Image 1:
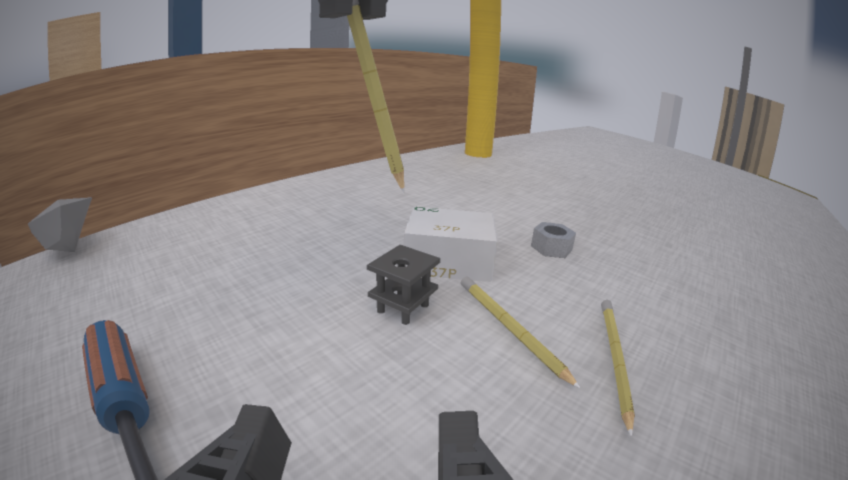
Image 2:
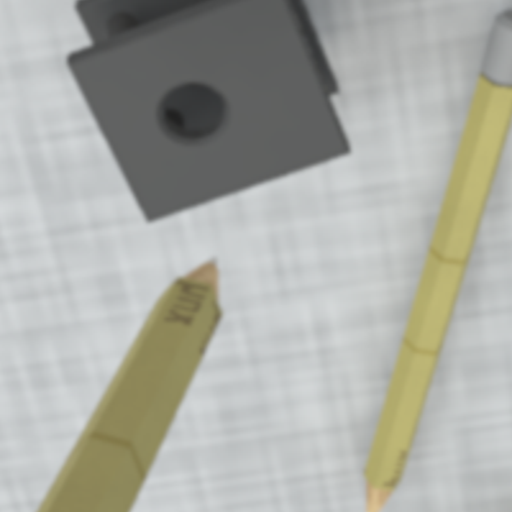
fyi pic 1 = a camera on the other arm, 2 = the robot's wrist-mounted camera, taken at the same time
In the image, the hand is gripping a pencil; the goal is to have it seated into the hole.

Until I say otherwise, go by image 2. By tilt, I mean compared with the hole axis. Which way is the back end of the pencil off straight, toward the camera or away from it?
Toward the camera, by 10°.
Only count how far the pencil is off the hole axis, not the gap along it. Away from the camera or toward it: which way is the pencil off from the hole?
toward
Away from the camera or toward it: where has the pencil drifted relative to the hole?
Toward it
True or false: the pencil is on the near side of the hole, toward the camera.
True
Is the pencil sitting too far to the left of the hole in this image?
No
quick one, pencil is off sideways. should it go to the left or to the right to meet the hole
to the left
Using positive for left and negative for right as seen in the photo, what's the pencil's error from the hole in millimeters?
-2 mm
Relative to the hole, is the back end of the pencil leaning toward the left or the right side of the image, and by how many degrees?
Toward the left side, 13 degrees
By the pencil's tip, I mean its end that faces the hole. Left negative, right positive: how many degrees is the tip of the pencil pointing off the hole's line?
13°
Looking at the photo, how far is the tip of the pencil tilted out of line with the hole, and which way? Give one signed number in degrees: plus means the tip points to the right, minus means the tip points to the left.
13°
